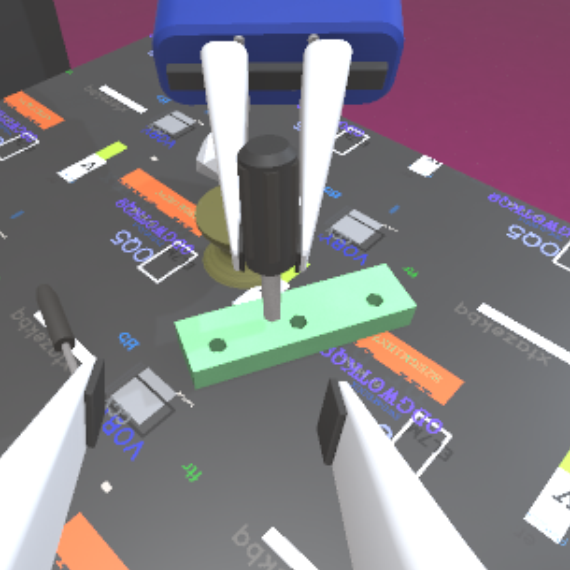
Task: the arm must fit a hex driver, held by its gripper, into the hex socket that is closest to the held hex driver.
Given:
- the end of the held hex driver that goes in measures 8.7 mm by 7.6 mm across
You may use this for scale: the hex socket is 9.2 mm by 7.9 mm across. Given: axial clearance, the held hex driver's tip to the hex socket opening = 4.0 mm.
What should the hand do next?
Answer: Tilt the hex driver's upper end 4° right and 7° closer to the camera, pivoting on its tip. Roll it 23° counterclockwise, as seen from its upper end. Move the hex driver 12 mm right and 2 mm farther from the camera. Then push it straight in.
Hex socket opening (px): (298,321)
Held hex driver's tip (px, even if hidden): (272,316)
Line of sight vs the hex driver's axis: 47°
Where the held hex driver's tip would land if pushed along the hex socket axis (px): (272,322)
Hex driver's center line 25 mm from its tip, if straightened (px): (274,279)
